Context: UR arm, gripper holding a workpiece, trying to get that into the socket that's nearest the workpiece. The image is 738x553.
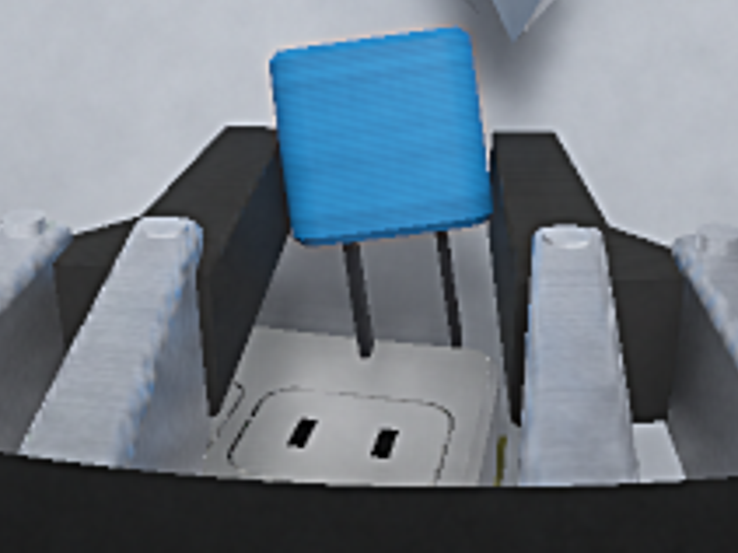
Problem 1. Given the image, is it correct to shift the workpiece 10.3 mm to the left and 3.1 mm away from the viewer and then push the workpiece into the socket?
Not yet. Swing the workpiece's back end 7.2° to the right and 15.9° toward the viewer, pivoting on its tip. Roll it 9.0° clockwise, as seen from its back end. Then make that move, and guide it straight in.
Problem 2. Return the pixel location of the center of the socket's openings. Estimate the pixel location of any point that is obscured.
[343, 438]
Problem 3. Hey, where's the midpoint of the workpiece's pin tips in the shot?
[412, 348]
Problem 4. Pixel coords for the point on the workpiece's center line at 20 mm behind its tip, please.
[392, 210]
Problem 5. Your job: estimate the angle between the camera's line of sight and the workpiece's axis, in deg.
75.5
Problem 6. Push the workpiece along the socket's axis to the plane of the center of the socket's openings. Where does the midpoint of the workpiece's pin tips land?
[412, 449]
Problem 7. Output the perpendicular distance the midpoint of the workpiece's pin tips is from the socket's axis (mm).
10.8
